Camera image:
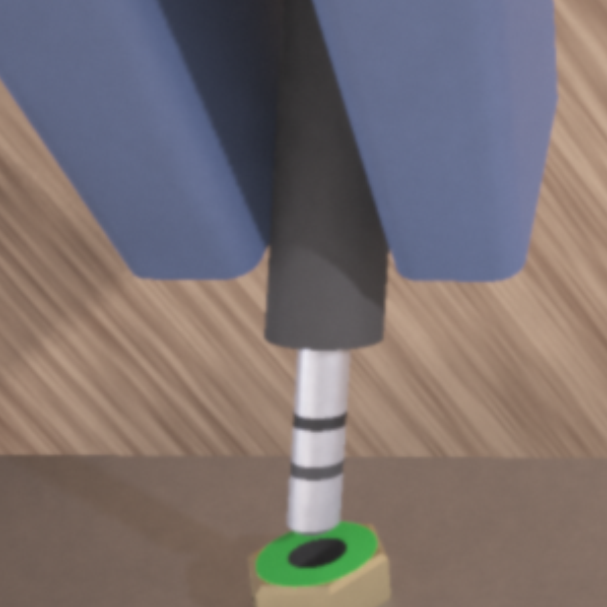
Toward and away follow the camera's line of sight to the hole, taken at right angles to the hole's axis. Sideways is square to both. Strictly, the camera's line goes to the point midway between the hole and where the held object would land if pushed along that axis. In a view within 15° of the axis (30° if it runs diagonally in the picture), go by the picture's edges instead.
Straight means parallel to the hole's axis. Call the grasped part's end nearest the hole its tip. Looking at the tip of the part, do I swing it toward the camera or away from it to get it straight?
Away
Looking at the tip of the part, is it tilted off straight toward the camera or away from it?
Toward
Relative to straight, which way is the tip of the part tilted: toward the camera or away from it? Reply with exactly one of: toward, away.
toward
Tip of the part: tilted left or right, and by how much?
Left by 7.7°
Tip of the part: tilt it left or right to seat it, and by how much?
Right by 7.7°
